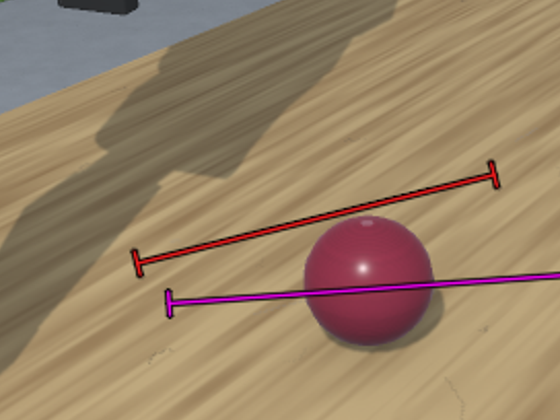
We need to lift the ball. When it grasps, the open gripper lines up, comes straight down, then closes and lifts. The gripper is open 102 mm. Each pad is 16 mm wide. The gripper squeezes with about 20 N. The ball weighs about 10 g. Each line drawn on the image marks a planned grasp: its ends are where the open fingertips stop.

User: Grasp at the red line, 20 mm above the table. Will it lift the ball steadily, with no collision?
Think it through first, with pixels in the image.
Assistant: Open fingertips: (137, 263) and (494, 174)
Way in: clear.
Between the pads: nothing. They close 5 mm to the side of it.
Answer: No.
